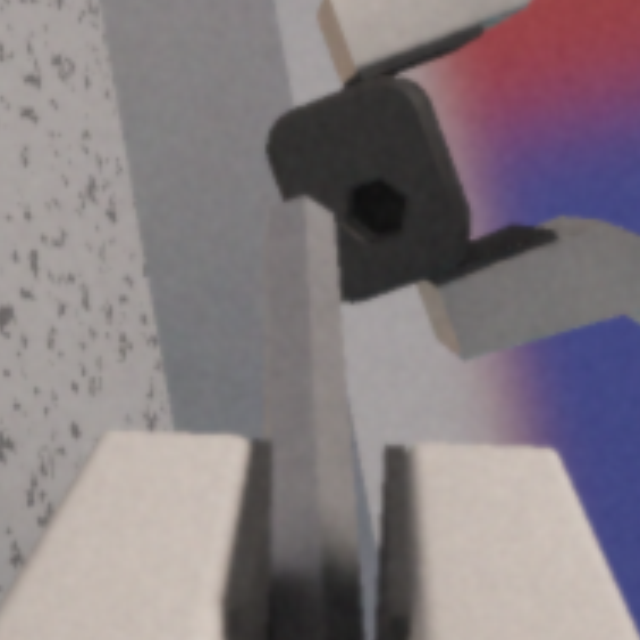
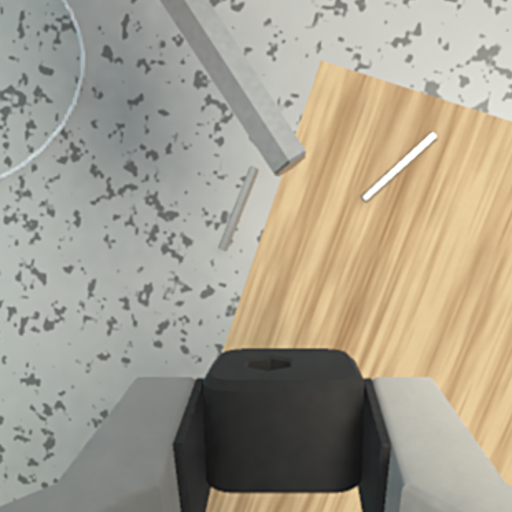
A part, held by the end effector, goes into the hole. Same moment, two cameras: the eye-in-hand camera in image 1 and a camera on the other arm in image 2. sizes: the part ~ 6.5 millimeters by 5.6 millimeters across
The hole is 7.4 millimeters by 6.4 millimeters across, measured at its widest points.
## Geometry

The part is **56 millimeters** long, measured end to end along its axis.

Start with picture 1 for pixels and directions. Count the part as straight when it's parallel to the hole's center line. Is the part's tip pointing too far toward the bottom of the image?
No

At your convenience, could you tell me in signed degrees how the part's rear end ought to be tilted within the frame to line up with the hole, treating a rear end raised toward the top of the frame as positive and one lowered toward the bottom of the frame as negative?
+33°

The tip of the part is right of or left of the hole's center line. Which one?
left

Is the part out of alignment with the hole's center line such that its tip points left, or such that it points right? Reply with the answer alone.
left

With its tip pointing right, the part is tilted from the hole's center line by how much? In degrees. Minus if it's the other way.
-9

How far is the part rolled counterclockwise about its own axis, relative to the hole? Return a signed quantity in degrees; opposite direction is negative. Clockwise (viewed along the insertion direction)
-3

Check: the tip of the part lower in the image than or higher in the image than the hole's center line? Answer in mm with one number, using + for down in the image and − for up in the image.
-2.1

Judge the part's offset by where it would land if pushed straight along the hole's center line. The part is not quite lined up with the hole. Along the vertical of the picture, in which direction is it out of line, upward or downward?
Upward

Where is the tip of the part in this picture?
(298, 222)

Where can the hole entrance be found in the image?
(374, 211)

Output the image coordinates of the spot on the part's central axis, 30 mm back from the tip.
(309, 507)

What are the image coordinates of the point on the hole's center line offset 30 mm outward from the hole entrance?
(342, 249)

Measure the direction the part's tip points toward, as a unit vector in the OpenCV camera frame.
[-0.06, -0.67, 0.74]

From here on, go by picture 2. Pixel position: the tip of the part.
(291, 165)

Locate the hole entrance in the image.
(269, 362)

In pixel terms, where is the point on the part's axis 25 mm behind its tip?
(194, 16)

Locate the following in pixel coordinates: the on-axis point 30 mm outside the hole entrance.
(267, 157)

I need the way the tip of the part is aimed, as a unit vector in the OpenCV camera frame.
[0.56, 0.83, 0.09]

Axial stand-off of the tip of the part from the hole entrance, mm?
29.2 mm

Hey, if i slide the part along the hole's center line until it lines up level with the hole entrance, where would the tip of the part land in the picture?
(291, 357)

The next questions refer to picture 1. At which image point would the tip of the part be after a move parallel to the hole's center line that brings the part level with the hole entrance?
(339, 191)
